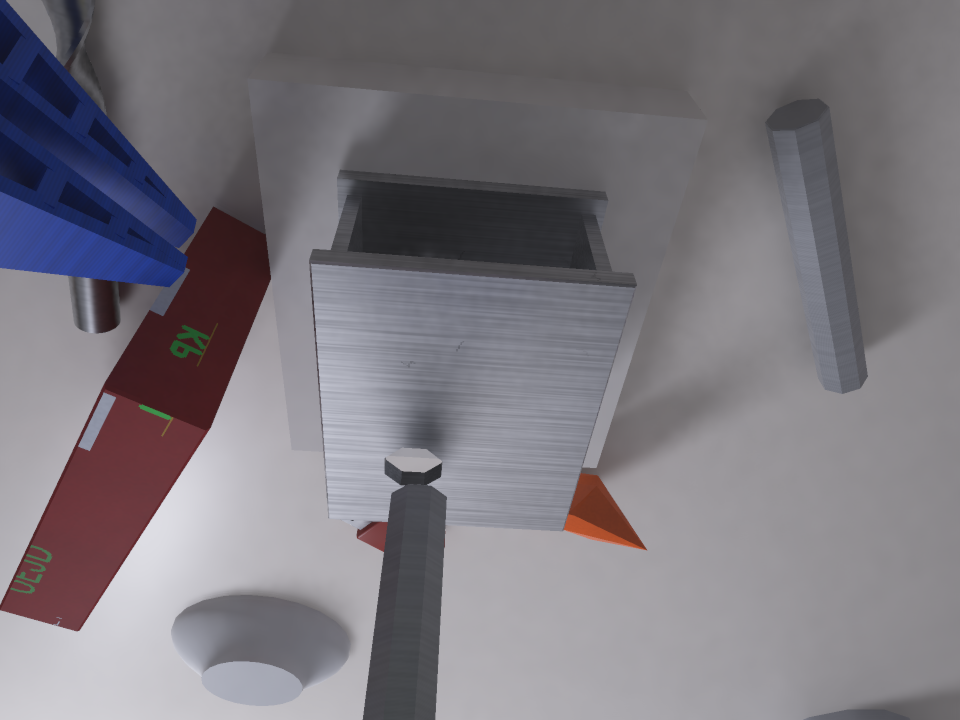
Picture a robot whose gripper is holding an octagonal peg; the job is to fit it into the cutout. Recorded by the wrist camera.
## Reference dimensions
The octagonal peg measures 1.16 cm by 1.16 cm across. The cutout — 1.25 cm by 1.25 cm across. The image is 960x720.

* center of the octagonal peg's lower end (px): [418, 500]
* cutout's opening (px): [413, 467]
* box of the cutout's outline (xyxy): [384, 447, 442, 486]
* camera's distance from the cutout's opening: 14.9 cm
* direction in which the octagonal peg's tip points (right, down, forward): [0.02, -0.67, 0.75]
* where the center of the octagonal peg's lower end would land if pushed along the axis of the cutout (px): [420, 473]
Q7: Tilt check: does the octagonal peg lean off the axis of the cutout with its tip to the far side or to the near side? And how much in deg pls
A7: 2° to the near side
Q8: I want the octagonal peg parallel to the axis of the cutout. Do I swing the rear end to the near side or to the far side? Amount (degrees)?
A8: 2° to the near side
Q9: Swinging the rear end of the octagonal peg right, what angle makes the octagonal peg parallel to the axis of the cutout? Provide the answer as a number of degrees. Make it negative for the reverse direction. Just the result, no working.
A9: 1
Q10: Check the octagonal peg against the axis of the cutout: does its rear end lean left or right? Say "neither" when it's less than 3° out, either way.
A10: neither
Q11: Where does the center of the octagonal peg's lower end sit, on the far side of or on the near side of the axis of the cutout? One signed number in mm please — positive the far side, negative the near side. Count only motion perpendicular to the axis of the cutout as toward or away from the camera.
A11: 2
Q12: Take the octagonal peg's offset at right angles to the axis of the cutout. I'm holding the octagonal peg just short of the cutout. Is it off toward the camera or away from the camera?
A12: It's off away from the camera.
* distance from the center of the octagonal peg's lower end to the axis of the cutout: 2 mm
